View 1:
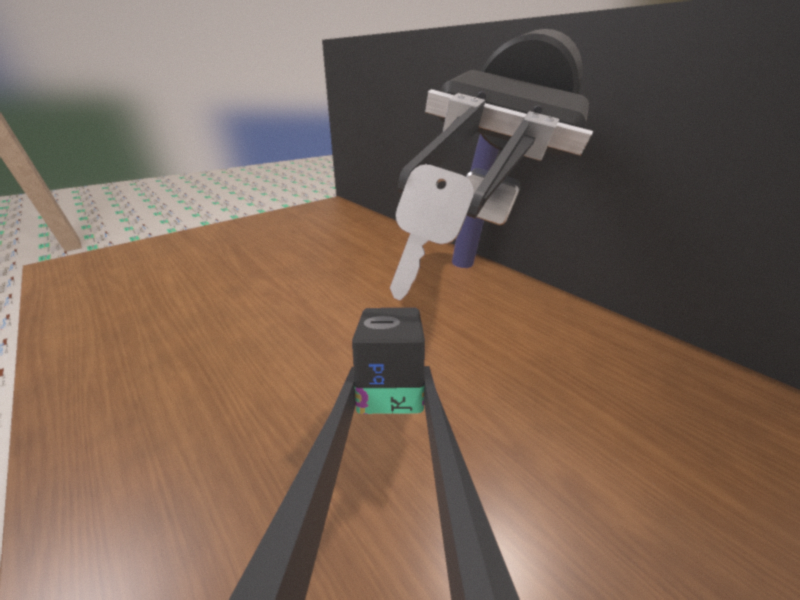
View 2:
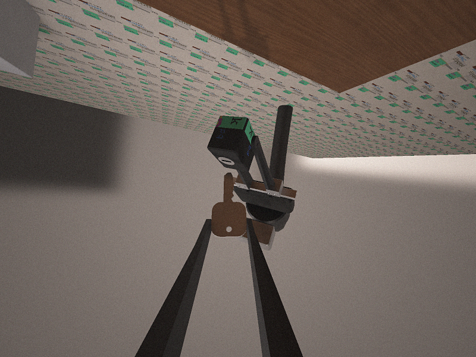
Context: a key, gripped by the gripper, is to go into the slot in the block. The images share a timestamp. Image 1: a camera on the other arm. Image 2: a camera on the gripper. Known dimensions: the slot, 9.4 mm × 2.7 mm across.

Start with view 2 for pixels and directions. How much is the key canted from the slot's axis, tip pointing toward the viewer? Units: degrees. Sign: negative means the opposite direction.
-15

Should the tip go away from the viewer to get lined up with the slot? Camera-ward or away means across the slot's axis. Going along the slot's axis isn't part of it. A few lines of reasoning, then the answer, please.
View 2: tip at [229, 173], slot at [226, 161]
View 1: tip at [397, 298], slot at [381, 322]
Let g be the gap along the axis, d the offset away from view 2's camera, and s the offset to the right in view 2
s ≈ 5.9 mm
In view 2 it looks 8.4 mm out along the axis: 0.95 g + 0.33 d - 0.01 s = 8.4
In view 1 it looks 9.2 mm out along the axis: 0.94 g - 0.3 d - 0.19 s = 9.2
Solving: g = 10.0 mm, d = -3.1 mm
=> yes

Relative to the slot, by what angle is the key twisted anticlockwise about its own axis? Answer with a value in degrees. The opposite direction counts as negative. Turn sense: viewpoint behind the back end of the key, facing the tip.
-18

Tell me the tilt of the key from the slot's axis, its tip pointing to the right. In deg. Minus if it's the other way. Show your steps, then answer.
Tip at [229, 173]
50 mm back along its center line: [228, 234]
If it were straight, that would be at [208, 232]
The difference has a component of 19.1 px to the right
At about 1.35 px/mm, that's 19.1 / 1.35 = 14.1 mm
Its back end leans asin(14.1 / 50) = 16° that way, so its tip points to the left
=> -16

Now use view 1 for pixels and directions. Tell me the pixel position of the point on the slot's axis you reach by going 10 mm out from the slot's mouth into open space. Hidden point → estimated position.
[381, 299]

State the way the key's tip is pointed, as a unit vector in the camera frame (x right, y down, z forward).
[-0.35, 0.92, 0.19]

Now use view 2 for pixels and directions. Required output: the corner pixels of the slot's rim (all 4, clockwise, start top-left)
[221, 159], [230, 161], [231, 162], [222, 160]

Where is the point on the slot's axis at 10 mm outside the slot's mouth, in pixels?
[222, 171]

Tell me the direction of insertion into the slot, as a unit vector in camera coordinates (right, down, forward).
[0.31, -0.91, 0.26]

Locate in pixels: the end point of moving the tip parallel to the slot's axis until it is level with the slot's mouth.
[233, 162]

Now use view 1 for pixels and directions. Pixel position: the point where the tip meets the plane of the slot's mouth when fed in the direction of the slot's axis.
[398, 322]

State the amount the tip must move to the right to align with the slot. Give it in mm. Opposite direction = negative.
-6.7
